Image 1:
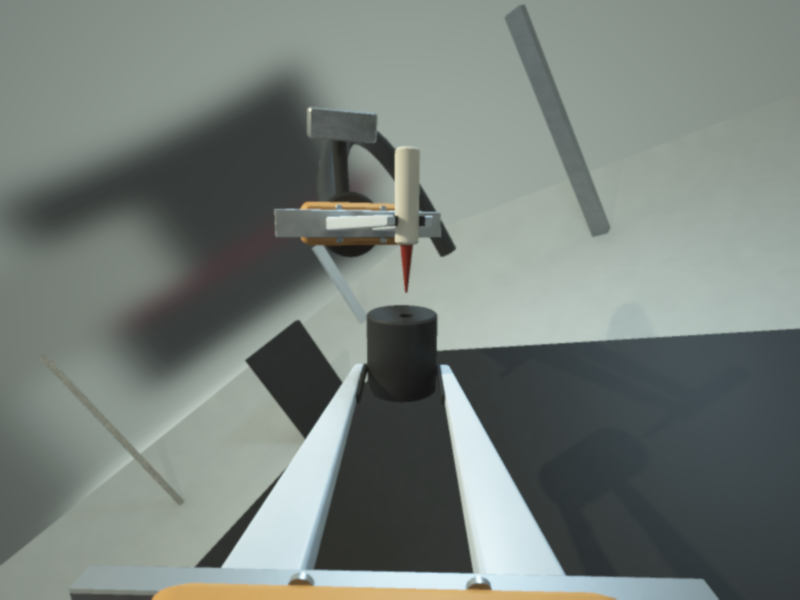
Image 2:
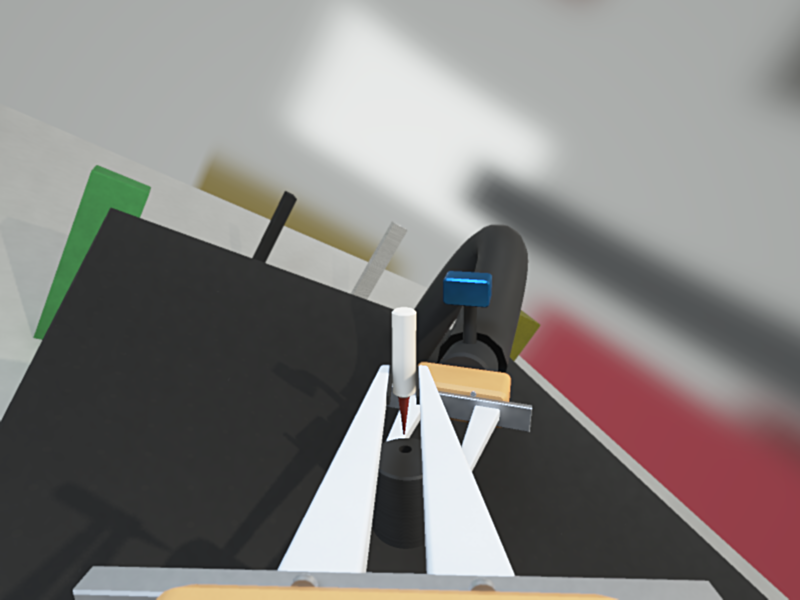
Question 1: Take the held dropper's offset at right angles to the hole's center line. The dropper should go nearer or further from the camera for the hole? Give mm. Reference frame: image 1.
Nearer, 3.4 mm.
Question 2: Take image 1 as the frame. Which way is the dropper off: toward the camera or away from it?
Away from the camera, 3.4 mm.
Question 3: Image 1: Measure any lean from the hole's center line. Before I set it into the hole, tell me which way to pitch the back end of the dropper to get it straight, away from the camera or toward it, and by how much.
Toward the camera by 2.6°
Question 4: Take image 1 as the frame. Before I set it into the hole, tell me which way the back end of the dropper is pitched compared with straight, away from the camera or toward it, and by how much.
Away from the camera by 2.6°
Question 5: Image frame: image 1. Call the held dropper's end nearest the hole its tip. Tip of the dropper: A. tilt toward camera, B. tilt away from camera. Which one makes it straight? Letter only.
B
